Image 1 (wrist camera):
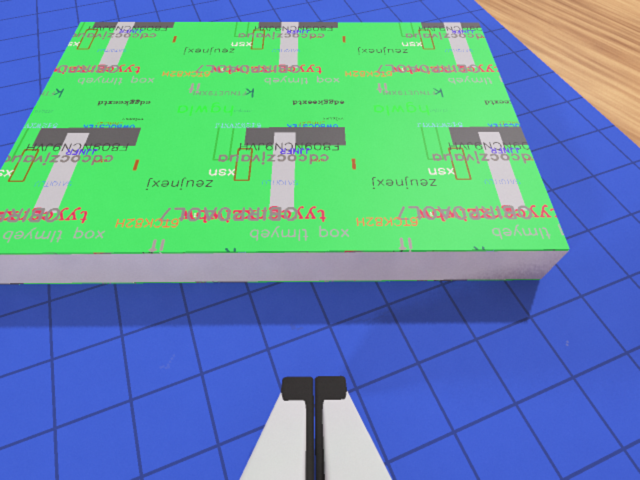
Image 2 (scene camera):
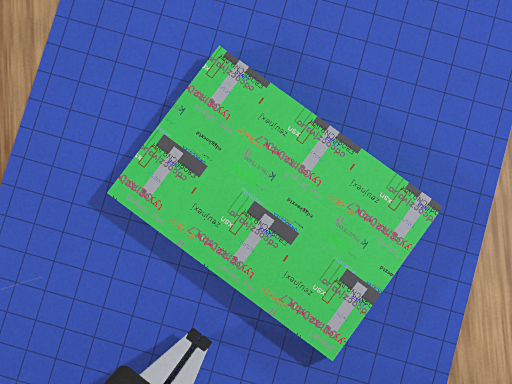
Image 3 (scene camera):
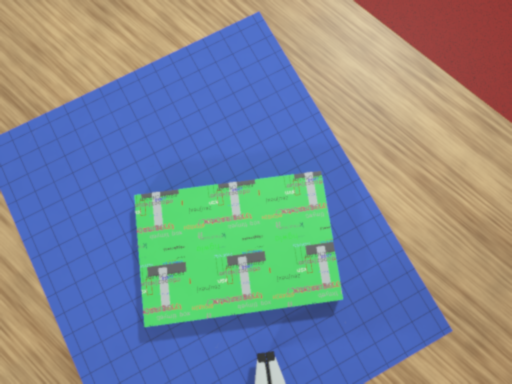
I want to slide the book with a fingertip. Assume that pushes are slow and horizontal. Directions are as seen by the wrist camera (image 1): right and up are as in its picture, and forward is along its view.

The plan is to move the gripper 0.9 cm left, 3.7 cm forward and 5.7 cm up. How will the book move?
It slides along with almost no turn.

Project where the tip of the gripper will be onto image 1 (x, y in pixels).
(289, 202)

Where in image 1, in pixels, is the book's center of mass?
(277, 132)

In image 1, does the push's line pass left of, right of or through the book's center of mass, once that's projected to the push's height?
Through it

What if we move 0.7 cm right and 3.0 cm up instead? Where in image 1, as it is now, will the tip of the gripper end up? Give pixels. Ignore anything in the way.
(338, 290)

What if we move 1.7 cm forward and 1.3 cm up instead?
(314, 337)

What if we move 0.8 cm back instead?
(313, 413)
